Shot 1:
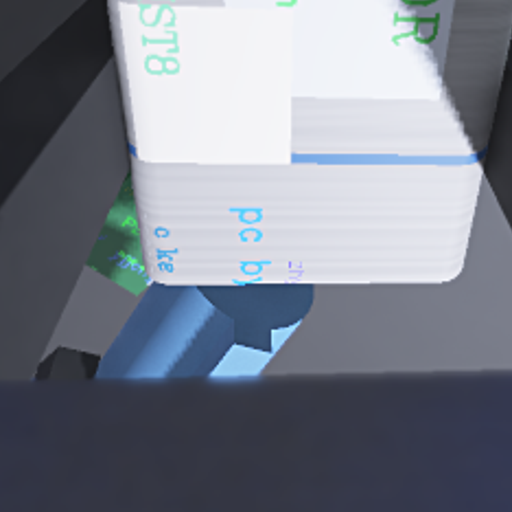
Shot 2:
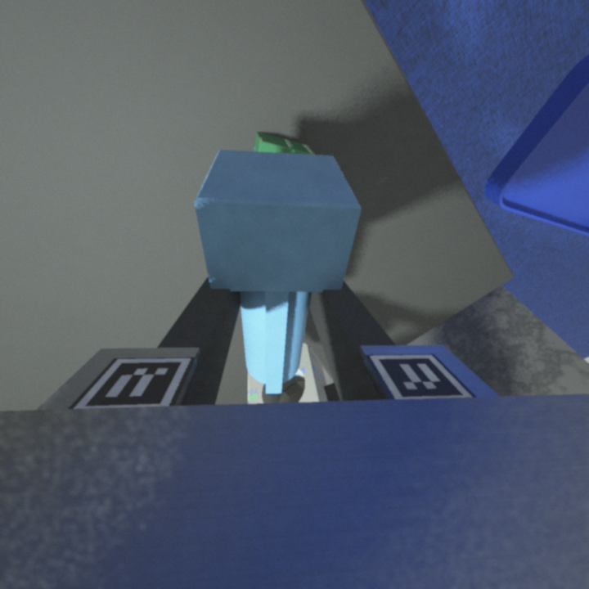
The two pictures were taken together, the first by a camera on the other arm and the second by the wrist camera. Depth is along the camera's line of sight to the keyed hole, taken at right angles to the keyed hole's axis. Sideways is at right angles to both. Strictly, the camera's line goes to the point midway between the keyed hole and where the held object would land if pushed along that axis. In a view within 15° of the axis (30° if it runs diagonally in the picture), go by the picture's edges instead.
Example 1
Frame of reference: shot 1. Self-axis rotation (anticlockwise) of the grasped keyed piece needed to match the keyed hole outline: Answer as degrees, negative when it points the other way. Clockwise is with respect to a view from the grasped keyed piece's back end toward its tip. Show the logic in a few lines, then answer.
Across its tip, its midline runs from (183, 245) to (313, 285)
Matched to the keyed hole, that would run from (184, 240) to (313, 289)
So it's rolled about 5° clockwise
So: 5
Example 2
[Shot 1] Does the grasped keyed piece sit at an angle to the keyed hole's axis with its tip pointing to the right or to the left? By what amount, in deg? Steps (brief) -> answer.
Tip at (251, 265)
30 mm back along its center line: (199, 336)
If it were straight, that would be at (252, 341)
The difference has a component of 53.3 px to the left
At about 3.71 px/mm, that's 53.3 / 3.71 = 14.4 mm
Its back end leans asin(14.4 / 30) = 29° that way, so its tip points to the right
So: 29° right
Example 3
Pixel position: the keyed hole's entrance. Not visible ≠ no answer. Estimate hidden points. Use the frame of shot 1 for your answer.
(296, 156)
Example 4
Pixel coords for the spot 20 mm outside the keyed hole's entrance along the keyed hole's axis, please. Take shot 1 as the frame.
(294, 220)
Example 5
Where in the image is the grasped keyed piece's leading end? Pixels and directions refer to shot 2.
(273, 359)
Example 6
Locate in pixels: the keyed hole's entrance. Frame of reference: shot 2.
(282, 387)
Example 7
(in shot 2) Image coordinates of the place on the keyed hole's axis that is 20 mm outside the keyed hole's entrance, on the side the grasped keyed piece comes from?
(270, 376)
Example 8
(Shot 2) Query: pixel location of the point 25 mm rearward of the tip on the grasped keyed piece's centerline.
(273, 337)
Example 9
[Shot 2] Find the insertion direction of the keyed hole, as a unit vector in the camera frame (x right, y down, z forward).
[0.42, 0.64, 0.64]
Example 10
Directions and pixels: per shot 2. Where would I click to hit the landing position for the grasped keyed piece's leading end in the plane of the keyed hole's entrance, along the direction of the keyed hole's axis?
(295, 382)
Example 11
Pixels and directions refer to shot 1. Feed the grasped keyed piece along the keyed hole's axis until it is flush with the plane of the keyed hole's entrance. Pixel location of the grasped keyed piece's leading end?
(249, 154)
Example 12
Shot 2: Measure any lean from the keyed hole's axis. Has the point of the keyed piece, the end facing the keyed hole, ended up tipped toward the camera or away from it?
Away from it
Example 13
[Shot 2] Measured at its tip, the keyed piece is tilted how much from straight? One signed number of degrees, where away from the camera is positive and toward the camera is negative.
+18°
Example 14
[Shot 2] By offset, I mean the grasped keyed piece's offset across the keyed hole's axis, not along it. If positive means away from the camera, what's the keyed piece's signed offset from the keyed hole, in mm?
-5.3 mm
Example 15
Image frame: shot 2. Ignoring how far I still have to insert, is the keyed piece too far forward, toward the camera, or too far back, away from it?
It's too far forward.
